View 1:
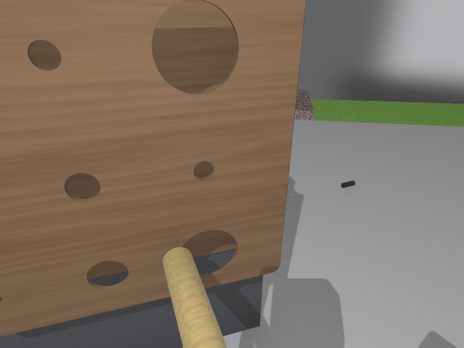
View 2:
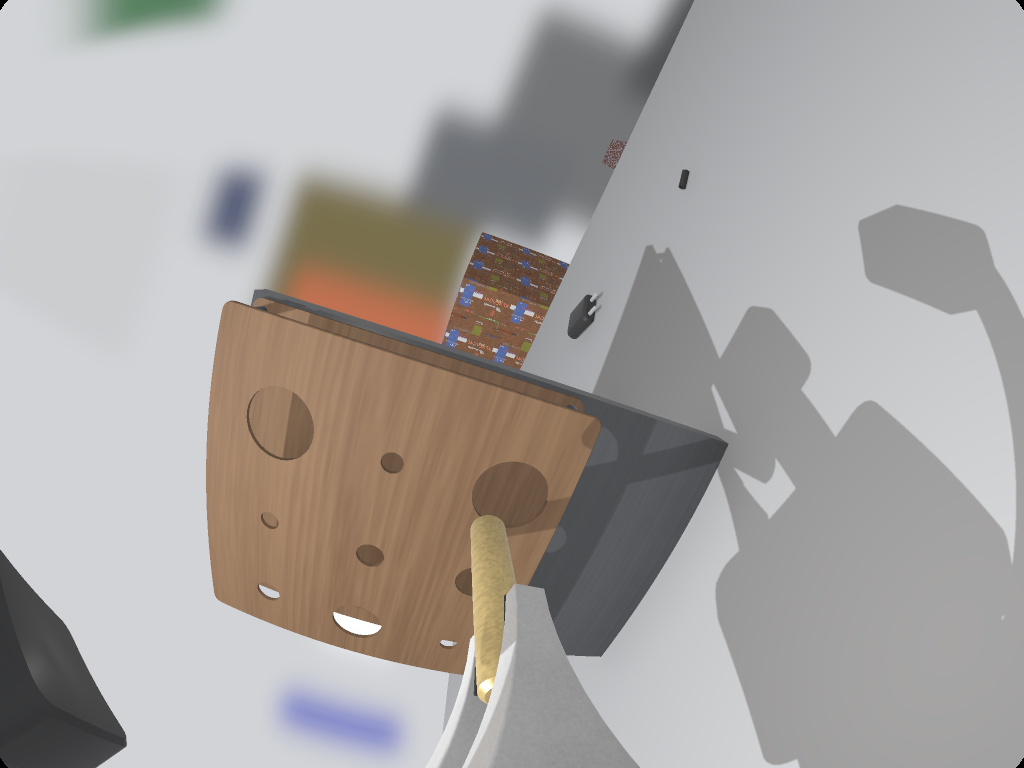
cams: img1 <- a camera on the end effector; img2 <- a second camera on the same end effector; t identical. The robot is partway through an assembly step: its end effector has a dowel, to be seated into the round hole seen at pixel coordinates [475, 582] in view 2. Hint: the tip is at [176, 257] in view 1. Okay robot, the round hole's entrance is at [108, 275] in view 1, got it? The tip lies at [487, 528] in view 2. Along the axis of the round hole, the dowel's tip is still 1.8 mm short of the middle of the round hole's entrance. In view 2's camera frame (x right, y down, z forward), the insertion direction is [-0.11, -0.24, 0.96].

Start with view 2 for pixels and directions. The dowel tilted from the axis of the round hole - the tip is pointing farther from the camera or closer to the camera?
farther
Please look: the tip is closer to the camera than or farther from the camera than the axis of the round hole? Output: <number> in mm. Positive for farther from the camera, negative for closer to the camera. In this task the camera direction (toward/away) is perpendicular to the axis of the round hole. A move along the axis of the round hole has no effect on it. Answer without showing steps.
-29
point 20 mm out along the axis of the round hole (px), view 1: [104, 315]
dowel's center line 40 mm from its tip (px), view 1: [200, 334]
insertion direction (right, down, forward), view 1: [-0.28, -0.46, 0.84]
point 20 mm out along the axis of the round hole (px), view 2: [477, 616]
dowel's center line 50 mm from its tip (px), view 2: [497, 615]
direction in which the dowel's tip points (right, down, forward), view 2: [-0.11, -0.15, 0.98]
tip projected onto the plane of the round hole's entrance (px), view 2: [487, 525]
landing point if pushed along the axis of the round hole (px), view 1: [176, 254]
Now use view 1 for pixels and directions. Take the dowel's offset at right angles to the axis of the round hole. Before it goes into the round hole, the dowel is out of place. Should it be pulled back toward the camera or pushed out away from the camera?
Pushed out
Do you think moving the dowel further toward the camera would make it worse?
Yes
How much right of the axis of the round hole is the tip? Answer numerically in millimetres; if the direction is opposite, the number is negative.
29
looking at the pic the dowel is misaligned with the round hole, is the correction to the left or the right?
to the left
